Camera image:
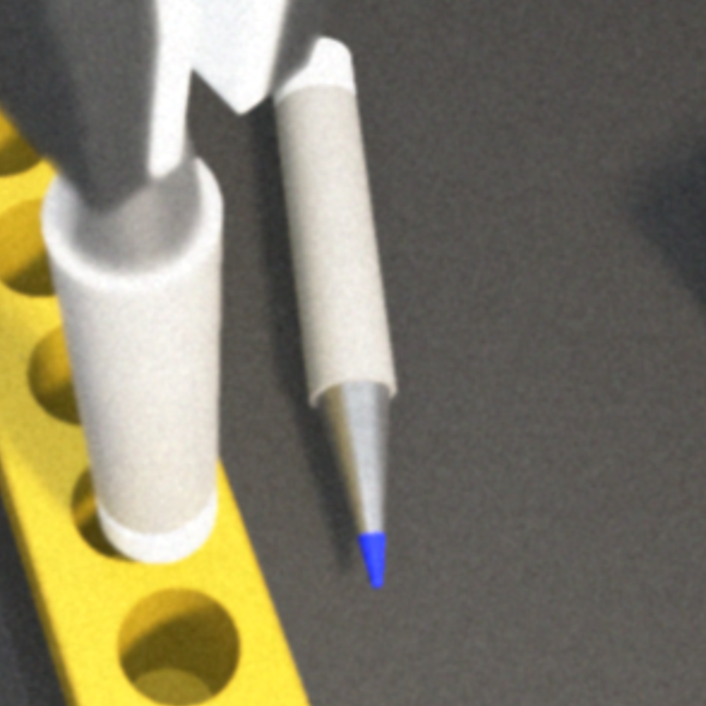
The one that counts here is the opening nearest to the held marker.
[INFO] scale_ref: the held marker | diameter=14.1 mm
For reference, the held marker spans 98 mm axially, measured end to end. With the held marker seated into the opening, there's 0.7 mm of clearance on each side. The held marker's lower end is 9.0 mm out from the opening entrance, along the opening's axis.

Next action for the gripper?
Swing the held marker's top 3 deg to the right, pivoting on its leading end. Move the held marker 0.34 cm to the left and 0.38 cm further from the camera. Then push it straight in.

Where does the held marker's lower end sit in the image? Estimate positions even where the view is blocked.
(157, 510)

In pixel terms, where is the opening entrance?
(130, 505)

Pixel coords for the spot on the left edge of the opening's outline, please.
(70, 503)

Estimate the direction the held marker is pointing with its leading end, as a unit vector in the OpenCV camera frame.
[0.09, 0.32, 0.94]

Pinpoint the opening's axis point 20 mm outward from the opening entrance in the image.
(131, 445)

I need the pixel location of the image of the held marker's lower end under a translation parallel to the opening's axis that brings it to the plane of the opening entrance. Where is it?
(156, 534)

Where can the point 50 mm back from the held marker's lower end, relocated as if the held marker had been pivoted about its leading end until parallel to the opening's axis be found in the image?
(170, 317)
